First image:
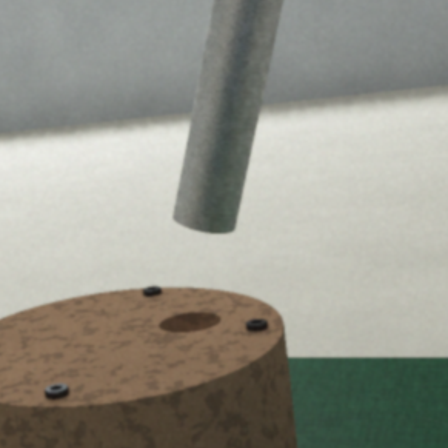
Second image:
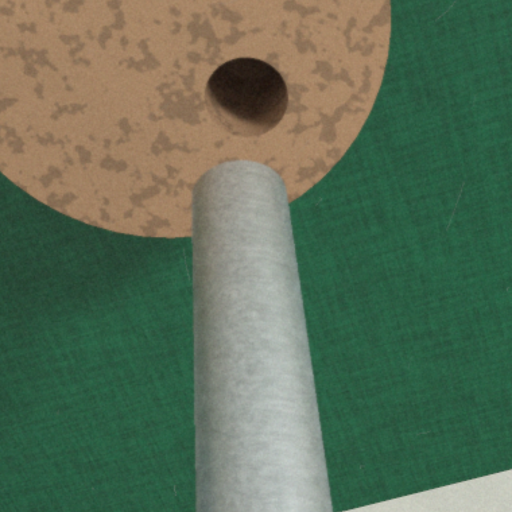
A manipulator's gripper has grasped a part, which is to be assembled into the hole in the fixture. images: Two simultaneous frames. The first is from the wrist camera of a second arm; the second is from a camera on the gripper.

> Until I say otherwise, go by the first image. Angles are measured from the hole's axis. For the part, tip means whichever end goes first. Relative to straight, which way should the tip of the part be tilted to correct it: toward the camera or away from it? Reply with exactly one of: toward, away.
toward
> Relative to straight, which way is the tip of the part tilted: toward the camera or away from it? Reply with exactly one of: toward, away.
away
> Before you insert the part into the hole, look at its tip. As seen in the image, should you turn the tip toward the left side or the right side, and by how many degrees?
The right side, 17 degrees
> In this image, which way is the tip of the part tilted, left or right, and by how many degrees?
Left, 17 degrees
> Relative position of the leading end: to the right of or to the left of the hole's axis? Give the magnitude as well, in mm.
right, 8 mm
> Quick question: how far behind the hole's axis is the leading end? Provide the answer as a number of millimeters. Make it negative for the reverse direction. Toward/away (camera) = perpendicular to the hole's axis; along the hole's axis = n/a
-6
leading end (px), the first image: (203, 222)
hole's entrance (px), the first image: (189, 322)
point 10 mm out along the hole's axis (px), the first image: (185, 290)
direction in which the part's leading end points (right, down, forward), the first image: [-0.15, 0.94, 0.31]
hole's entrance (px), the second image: (246, 98)
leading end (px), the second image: (239, 196)
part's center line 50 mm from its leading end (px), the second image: (256, 418)
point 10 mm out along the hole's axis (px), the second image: (245, 112)
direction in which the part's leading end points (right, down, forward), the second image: [-0.09, -0.66, 0.75]
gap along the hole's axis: 32 mm
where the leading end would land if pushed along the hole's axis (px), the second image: (244, 138)
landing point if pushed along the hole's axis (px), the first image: (216, 325)
